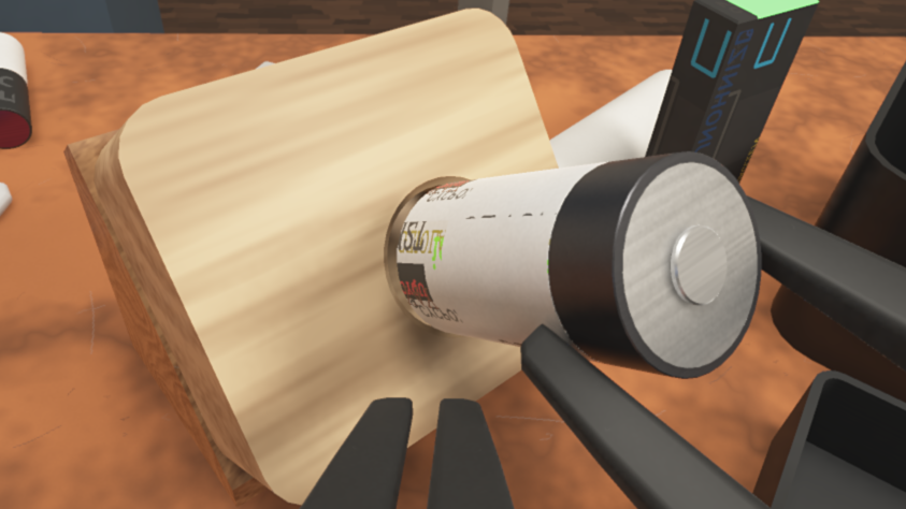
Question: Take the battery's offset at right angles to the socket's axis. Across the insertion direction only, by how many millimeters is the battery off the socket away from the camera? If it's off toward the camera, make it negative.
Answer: -6 mm

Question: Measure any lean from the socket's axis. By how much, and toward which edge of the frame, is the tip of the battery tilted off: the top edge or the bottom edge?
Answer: 2° toward the top edge

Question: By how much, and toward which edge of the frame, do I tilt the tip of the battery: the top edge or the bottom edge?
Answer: 2° toward the bottom edge
